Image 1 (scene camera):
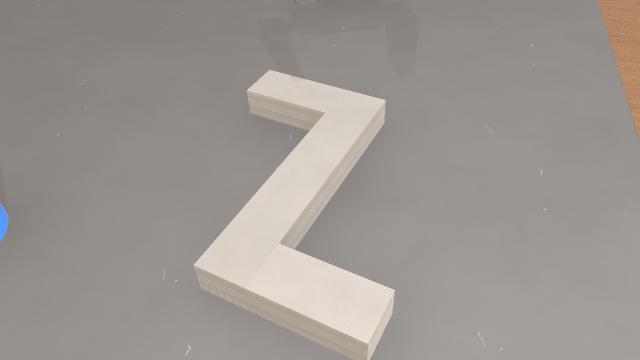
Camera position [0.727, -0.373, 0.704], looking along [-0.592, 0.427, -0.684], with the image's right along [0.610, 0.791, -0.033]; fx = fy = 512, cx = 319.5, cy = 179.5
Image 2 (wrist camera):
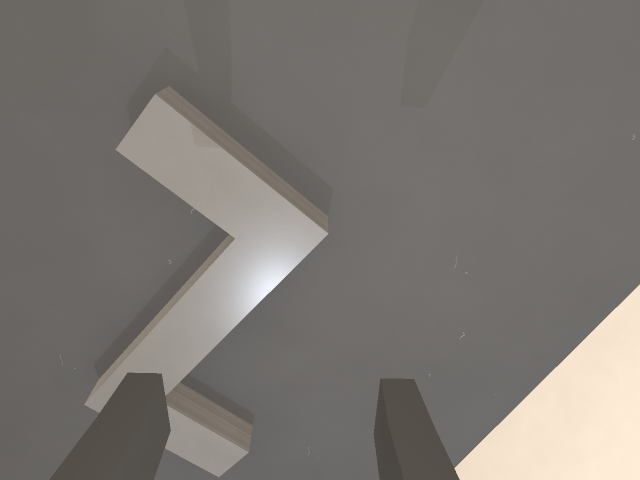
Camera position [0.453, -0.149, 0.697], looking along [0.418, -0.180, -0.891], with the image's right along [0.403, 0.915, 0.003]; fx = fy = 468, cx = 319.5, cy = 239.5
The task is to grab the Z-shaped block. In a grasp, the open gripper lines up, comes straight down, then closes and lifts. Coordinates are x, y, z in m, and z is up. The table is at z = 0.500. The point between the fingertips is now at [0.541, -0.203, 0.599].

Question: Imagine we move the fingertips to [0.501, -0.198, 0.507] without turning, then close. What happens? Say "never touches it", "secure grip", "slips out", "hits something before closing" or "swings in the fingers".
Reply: hits something before closing

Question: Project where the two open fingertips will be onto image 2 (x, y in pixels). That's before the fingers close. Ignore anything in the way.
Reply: [187, 169] and [328, 173]

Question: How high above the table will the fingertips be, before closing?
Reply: 0.007 m
